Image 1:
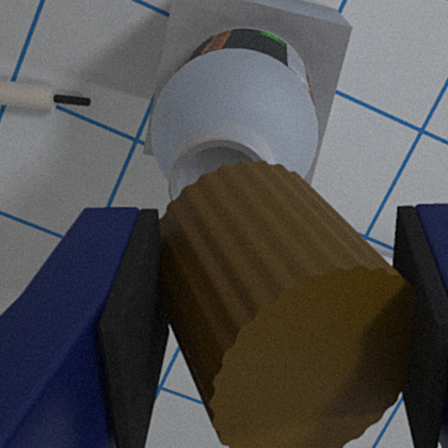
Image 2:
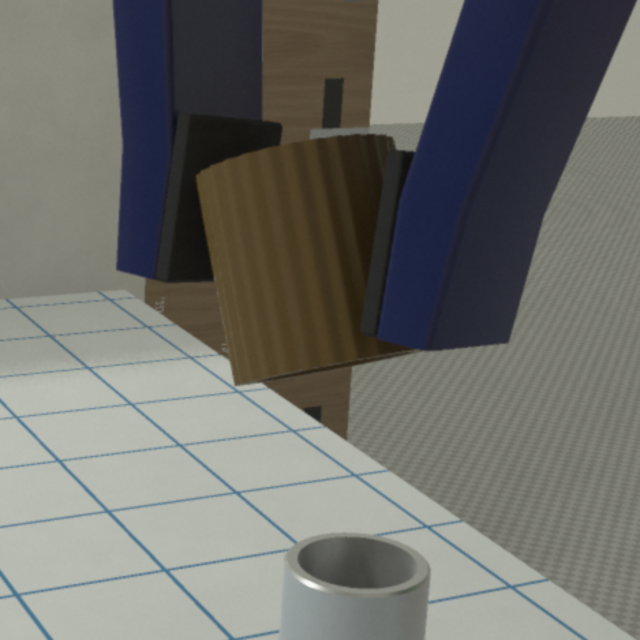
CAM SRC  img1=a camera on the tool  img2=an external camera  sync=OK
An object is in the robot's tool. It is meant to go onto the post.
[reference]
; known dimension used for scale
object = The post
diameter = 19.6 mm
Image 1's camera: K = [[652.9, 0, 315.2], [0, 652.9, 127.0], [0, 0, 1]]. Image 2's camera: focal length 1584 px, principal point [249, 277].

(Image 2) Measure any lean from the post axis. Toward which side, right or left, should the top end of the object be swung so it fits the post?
right

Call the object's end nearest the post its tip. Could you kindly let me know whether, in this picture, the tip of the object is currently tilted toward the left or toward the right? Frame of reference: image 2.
The tip is tilted toward the right.

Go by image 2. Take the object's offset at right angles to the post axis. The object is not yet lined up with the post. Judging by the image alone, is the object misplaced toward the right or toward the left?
Toward the left

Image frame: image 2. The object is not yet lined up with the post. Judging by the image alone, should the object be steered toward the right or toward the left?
Toward the right

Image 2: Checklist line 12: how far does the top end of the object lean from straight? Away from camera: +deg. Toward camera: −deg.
19.5°

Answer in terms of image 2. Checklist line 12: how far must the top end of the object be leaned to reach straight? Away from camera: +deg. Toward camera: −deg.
-19.5°

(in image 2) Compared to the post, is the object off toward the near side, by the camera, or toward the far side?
Toward the far side, 2 mm.

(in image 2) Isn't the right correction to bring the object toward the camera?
Yes

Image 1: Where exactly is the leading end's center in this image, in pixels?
[239, 243]

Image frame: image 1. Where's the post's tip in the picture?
[221, 188]

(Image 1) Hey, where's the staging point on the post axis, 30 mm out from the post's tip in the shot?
[202, 263]

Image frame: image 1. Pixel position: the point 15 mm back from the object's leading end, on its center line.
[280, 303]

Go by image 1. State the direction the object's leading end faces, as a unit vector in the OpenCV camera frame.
[-0.44, -0.36, 0.82]

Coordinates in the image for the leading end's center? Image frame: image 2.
[334, 367]

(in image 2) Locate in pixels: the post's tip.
[357, 561]

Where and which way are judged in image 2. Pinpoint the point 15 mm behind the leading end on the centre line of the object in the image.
[313, 254]

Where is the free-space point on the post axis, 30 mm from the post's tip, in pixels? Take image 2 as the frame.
[373, 346]

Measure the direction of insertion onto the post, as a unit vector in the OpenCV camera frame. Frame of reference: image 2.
[-0.05, 0.96, 0.26]

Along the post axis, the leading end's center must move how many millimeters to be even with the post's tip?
26 mm

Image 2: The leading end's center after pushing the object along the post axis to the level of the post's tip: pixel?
[321, 553]

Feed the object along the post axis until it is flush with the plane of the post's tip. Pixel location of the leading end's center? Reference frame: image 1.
[248, 181]

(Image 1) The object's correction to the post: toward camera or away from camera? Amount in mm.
Away from camera, 2 mm.

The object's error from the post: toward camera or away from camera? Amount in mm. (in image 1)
Toward camera, 2 mm.

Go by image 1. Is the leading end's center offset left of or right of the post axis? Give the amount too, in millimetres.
5 mm right

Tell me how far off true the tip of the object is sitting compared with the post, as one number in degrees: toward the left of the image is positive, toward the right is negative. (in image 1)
24.4°
